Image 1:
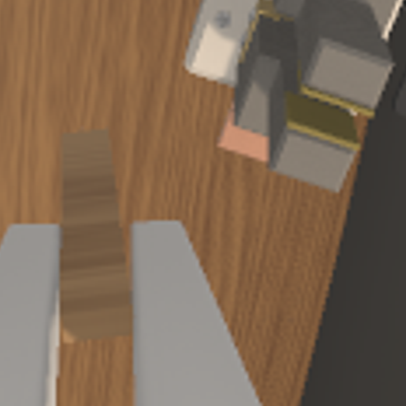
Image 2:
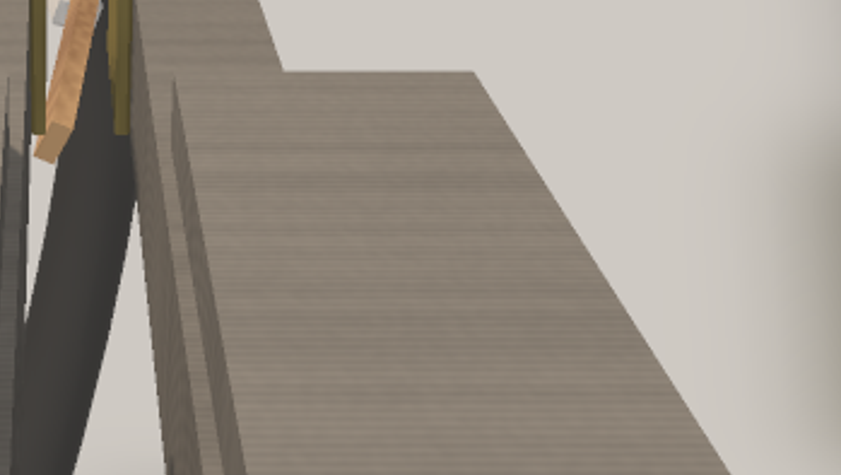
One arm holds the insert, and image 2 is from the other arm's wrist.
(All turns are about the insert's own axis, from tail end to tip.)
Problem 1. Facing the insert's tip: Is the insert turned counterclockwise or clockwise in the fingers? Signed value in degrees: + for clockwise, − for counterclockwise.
5.4
